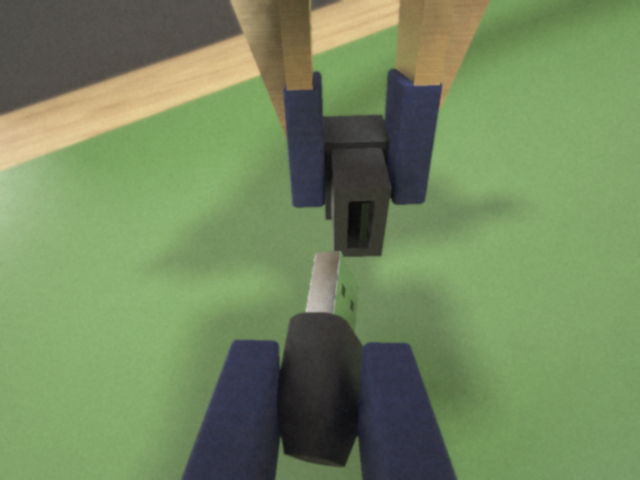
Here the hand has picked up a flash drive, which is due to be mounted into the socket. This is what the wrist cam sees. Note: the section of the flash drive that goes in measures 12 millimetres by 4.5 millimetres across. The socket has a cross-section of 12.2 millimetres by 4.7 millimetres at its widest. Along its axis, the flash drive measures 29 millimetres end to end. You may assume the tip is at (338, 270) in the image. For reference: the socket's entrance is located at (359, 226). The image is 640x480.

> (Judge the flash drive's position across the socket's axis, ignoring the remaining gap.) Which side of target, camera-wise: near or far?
Far.

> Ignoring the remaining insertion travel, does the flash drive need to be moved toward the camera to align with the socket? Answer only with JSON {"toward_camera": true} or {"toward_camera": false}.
{"toward_camera": true}

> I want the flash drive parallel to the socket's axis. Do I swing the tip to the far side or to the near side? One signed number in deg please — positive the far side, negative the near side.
8

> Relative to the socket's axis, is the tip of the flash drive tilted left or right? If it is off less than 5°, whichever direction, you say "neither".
right

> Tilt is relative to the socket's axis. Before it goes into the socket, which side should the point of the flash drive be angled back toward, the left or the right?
It should be angled back toward the left.

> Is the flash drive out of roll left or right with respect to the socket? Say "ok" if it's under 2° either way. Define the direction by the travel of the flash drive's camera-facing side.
left

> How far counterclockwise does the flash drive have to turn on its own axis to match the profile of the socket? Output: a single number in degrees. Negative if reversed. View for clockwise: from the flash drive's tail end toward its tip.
-17

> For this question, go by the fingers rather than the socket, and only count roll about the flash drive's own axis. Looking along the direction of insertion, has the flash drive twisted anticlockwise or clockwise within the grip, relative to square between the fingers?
anticlockwise

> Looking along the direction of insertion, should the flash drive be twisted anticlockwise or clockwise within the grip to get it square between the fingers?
clockwise

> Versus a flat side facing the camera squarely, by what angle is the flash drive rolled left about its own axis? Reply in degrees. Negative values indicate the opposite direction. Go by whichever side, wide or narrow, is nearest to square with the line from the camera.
20
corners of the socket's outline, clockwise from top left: (348, 201), (375, 200), (370, 248), (346, 248)
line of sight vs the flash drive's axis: 59°
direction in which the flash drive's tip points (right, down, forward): [0.13, -0.81, 0.57]
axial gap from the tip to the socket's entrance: 9 mm
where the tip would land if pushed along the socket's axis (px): (336, 236)
